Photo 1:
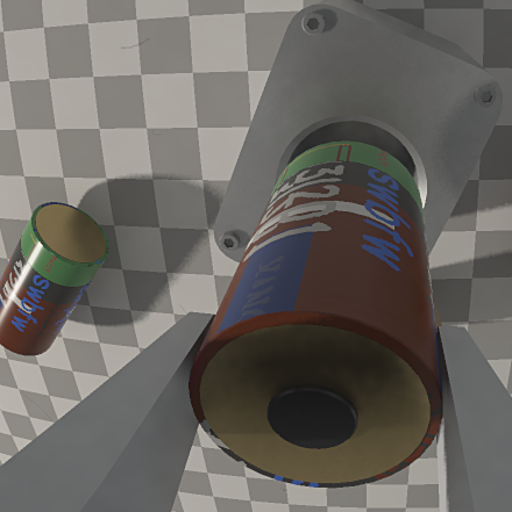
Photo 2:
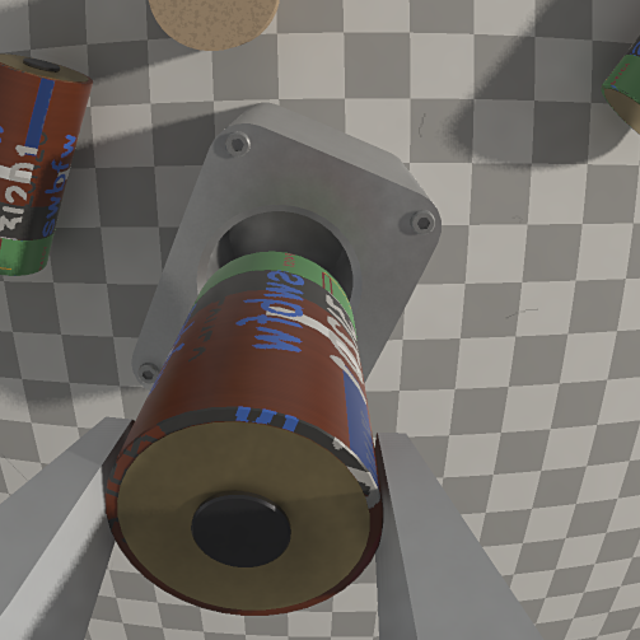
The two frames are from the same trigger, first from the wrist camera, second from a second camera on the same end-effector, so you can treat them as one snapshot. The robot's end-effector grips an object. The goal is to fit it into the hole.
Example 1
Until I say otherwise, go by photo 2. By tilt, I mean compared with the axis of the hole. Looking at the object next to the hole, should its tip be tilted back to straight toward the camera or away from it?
Its tip should be tilted back toward the camera.
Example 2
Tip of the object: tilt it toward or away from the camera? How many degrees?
Toward, 2°
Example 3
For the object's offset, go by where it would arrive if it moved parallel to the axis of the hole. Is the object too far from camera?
Yes
